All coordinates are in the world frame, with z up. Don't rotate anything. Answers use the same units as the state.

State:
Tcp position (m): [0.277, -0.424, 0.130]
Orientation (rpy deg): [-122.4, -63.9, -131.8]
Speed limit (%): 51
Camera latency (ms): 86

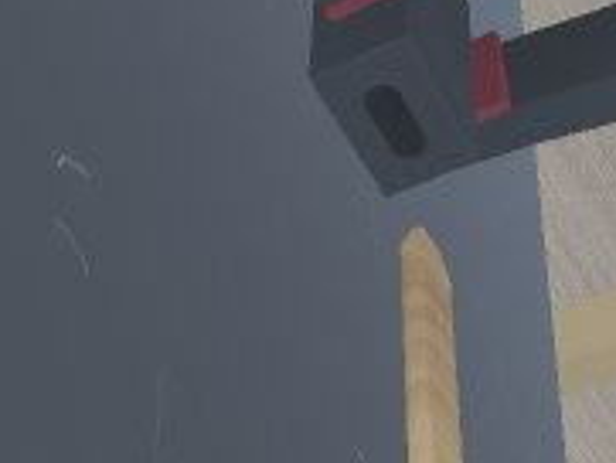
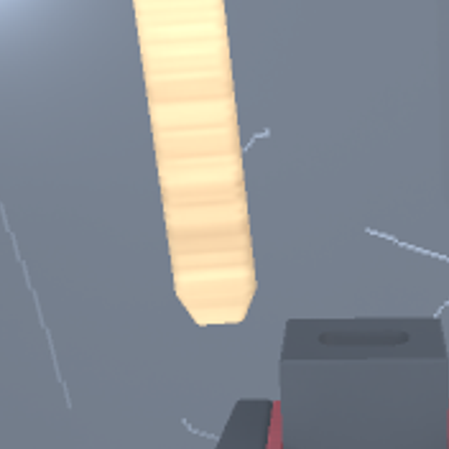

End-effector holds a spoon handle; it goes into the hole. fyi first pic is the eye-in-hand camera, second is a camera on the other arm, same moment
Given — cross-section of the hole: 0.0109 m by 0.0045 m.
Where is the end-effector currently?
[0.277, -0.424, 0.130]
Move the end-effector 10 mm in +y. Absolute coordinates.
[0.277, -0.414, 0.130]
